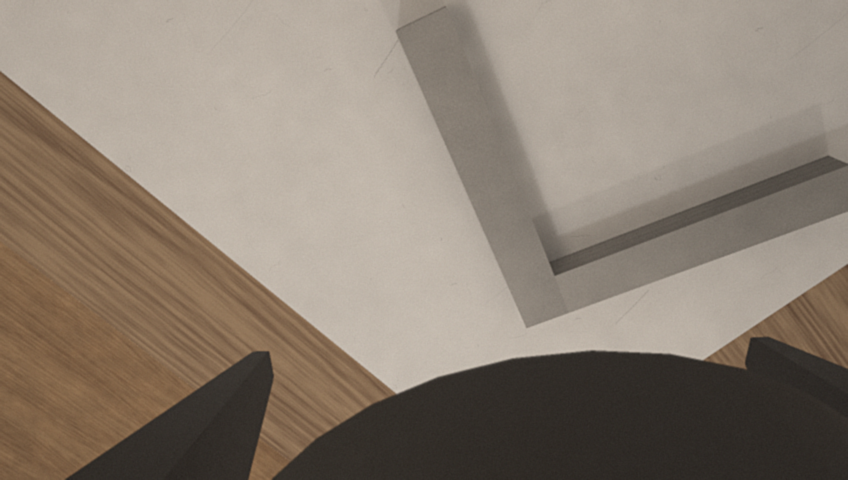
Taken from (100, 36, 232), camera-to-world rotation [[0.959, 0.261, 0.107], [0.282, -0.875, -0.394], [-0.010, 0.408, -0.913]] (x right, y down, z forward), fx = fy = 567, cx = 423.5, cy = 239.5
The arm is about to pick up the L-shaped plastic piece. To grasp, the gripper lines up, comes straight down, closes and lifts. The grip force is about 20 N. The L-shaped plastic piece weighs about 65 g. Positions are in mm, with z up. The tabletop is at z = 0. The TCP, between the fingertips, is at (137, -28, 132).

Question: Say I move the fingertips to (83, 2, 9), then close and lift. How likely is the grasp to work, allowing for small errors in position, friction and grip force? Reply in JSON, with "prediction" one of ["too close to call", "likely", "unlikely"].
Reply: {"prediction": "too close to call"}

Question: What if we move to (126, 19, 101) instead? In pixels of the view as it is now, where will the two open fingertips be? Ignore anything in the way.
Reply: (296, 111) and (742, 93)

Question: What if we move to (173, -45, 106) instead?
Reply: (416, 386) and (788, 376)

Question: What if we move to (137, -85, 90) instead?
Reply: (273, 423) and (589, 415)

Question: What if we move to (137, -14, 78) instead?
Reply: (327, 213) and (677, 201)

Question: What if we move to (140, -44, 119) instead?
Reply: (287, 387) and (701, 376)

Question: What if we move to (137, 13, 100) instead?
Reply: (336, 143) and (769, 127)

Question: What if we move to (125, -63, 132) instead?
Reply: (198, 468) and (629, 458)
